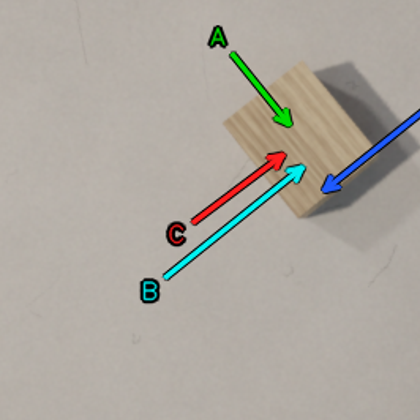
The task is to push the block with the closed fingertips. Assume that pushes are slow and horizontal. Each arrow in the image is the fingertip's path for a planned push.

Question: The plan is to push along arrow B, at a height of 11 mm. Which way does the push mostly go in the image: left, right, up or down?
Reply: right

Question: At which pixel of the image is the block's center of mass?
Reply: (303, 141)

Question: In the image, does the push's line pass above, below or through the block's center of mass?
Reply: Below it

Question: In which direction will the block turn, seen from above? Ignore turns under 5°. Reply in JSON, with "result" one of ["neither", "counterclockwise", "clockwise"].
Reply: {"result": "counterclockwise"}
